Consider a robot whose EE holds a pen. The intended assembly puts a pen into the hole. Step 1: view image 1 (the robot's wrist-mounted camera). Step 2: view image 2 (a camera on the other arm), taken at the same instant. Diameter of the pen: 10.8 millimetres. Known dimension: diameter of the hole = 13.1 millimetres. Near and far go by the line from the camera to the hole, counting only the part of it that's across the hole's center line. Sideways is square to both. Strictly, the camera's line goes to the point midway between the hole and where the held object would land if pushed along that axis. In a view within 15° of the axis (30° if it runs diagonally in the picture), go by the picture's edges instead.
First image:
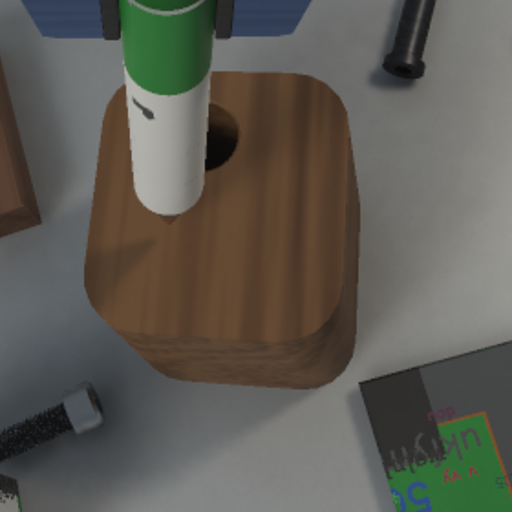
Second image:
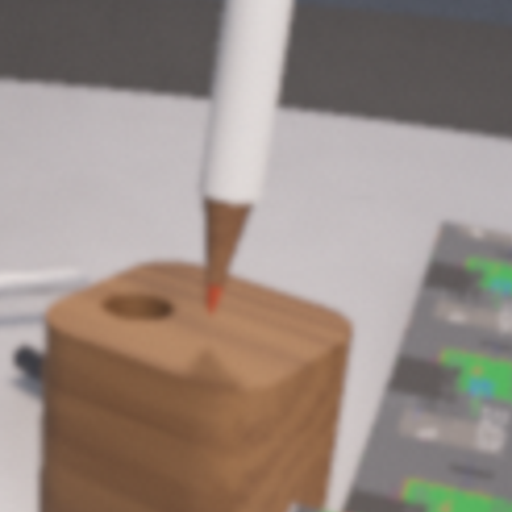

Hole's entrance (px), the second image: [138, 305]
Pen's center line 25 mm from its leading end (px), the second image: [232, 173]
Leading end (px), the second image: [210, 313]
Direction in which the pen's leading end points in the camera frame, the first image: [0.00, 0.44, 0.90]

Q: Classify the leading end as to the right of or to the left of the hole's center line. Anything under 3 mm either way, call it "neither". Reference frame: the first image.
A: Left

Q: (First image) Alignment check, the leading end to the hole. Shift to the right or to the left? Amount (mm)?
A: 12 mm right

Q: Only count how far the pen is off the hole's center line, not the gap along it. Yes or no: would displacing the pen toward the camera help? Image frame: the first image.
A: No

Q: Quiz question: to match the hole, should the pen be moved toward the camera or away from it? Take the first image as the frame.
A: Away from it

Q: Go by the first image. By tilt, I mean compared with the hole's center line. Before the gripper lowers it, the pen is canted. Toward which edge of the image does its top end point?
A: Right
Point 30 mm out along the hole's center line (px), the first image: [172, 70]
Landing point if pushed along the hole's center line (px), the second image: [207, 339]
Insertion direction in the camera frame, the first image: [0.18, 0.42, 0.89]
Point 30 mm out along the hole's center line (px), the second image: [149, 150]
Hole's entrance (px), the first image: [201, 135]
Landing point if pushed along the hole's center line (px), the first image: [174, 230]
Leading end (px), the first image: [169, 222]
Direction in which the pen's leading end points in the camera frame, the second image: [-0.12, 0.91, 0.39]
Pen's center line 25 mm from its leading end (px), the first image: [168, 173]

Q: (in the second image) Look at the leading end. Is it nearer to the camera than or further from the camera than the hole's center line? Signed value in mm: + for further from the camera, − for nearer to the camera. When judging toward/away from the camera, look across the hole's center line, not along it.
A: -12

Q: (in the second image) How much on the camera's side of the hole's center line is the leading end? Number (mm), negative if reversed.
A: 12

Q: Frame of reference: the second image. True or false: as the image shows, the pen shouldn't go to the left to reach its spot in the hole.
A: False

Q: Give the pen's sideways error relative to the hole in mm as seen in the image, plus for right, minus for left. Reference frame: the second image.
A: +13 mm
